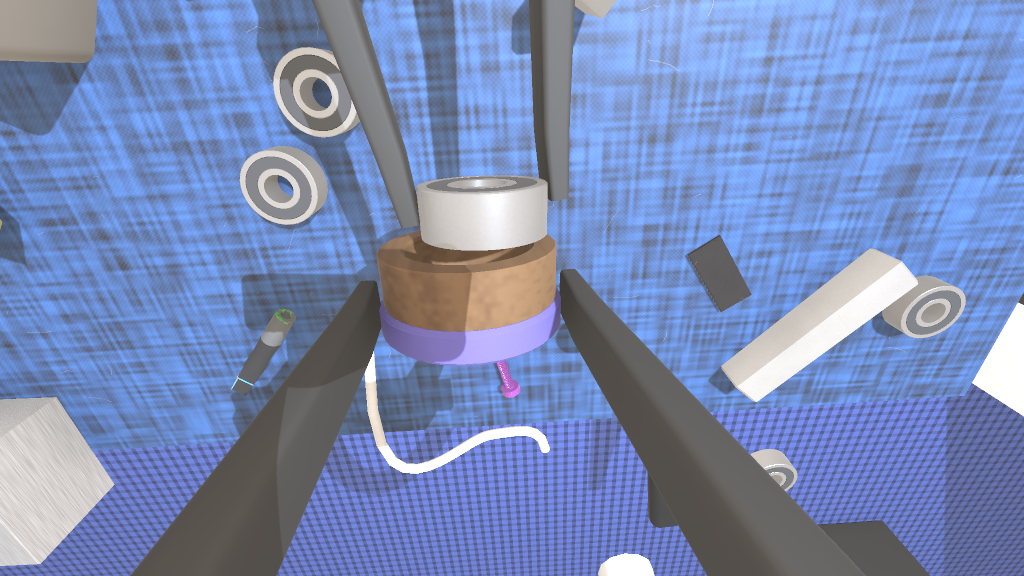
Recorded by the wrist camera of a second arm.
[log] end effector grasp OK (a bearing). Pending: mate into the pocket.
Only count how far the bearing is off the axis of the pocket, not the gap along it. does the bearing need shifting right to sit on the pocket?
no
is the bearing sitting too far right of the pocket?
yes
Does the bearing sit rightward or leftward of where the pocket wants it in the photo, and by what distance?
Rightward, 4.8 mm
